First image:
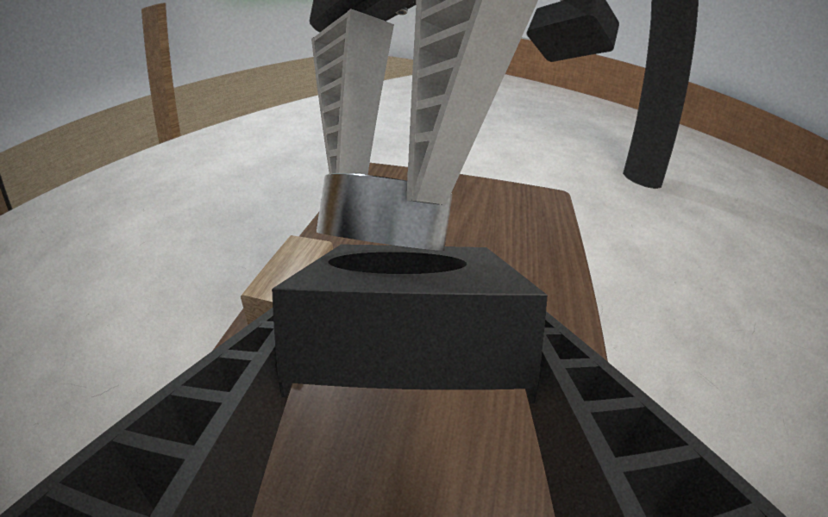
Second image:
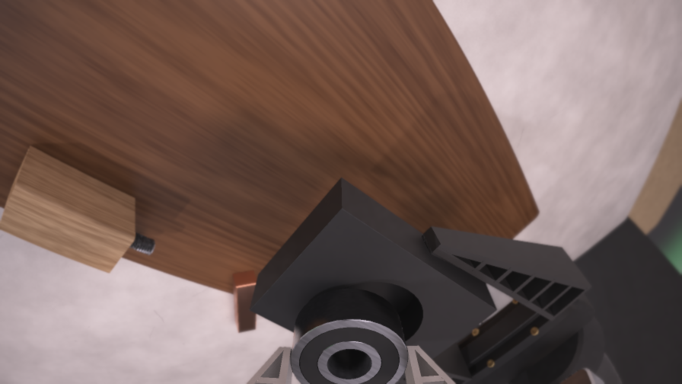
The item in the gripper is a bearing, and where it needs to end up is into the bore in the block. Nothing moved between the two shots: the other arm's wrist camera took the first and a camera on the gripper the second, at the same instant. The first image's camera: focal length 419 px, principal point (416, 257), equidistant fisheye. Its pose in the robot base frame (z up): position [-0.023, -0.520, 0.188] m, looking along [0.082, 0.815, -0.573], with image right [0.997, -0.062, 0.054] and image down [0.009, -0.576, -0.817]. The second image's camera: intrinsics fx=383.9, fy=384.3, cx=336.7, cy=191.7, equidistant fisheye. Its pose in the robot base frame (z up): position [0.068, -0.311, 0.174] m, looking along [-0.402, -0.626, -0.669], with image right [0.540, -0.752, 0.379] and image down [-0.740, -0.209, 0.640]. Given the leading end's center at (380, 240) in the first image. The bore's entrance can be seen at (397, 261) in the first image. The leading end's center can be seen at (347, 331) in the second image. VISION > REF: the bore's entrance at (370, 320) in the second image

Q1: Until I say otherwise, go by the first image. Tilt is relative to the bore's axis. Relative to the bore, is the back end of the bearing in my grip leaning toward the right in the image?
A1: Yes

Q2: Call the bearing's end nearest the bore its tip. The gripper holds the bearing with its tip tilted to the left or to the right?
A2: The tip is tilted to the left.

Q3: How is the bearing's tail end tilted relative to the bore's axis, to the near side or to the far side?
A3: Far side

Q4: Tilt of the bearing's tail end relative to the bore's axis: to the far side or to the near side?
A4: Far side

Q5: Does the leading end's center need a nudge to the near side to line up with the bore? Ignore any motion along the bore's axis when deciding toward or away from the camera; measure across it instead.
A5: Yes

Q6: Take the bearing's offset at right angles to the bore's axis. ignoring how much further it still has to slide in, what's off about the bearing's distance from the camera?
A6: it's too far

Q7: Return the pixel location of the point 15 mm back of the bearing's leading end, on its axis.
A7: (387, 193)

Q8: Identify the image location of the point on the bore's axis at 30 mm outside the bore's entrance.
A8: (399, 159)

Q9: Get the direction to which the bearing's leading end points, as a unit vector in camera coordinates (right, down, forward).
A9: [-0.15, 0.99, 0.06]

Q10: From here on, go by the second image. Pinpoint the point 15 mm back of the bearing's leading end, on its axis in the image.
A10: (349, 359)

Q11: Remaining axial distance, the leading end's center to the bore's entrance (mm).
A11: 5 mm

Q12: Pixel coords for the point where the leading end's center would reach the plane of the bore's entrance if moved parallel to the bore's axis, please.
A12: (347, 321)

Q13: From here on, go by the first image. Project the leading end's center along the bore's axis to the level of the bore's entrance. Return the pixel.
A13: (380, 257)

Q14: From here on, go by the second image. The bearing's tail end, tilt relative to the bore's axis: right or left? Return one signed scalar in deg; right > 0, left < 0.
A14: 1.2

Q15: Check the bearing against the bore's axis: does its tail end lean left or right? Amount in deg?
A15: Right, 1.2 degrees
